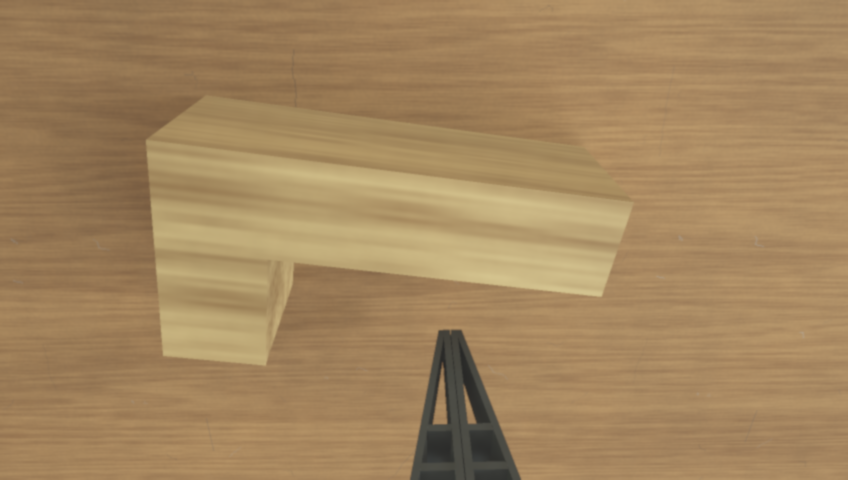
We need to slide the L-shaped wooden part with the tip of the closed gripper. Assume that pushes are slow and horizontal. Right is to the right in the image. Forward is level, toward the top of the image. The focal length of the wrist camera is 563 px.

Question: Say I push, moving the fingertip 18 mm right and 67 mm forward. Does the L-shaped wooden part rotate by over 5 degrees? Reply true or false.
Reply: true
